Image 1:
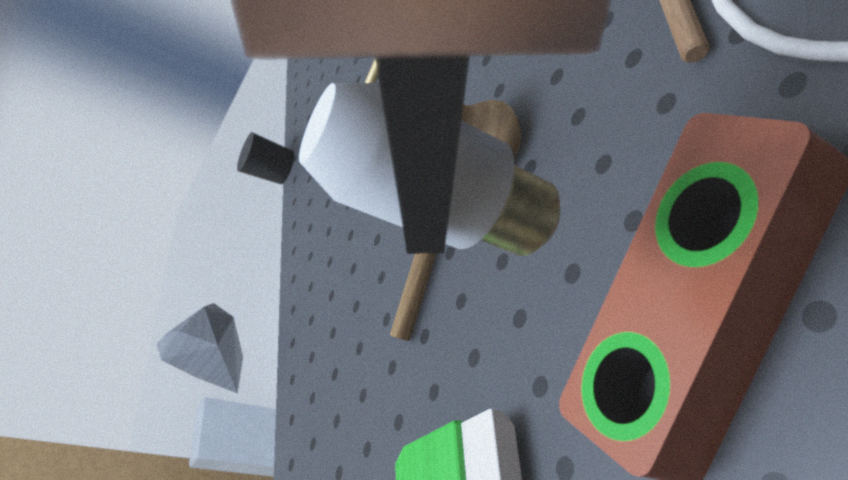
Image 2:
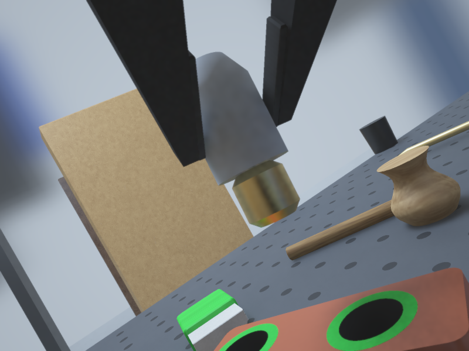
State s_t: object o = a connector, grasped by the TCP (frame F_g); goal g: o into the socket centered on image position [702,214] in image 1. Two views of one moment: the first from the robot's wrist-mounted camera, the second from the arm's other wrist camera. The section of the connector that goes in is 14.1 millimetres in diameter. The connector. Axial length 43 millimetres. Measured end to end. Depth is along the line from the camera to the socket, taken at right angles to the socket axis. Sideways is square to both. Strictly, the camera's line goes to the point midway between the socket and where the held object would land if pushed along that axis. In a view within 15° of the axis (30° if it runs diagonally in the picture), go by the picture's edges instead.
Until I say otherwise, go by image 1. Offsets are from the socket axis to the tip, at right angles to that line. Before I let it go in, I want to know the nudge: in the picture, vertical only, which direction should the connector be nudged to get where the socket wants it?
Up

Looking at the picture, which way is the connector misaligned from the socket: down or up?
Down

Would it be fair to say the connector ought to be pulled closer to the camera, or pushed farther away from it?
pulled

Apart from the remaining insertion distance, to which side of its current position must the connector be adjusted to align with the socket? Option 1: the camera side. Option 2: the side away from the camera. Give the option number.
1

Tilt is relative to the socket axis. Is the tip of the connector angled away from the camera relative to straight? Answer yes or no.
no

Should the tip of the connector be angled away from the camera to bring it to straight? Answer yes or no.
yes
